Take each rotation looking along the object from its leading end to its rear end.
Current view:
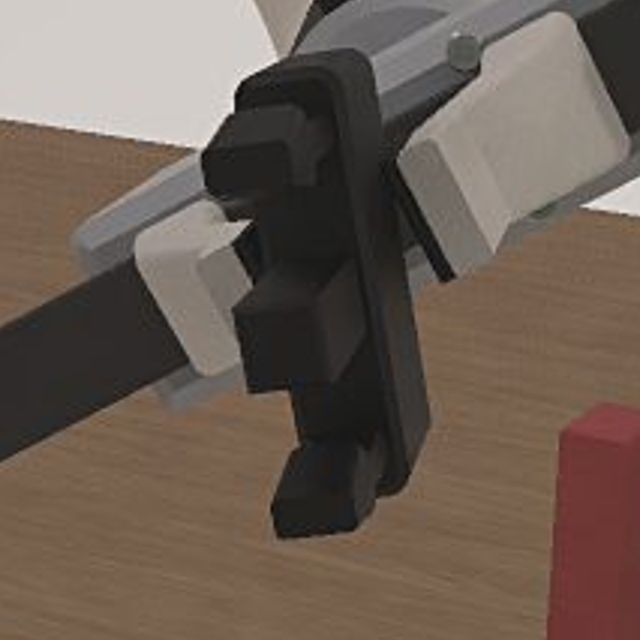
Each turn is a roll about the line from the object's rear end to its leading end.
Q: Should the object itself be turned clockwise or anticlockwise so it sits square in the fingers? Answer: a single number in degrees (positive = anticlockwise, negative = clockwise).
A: +19
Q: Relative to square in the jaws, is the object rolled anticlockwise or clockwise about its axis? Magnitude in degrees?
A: 19 degrees clockwise
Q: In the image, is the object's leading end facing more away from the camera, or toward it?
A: Toward
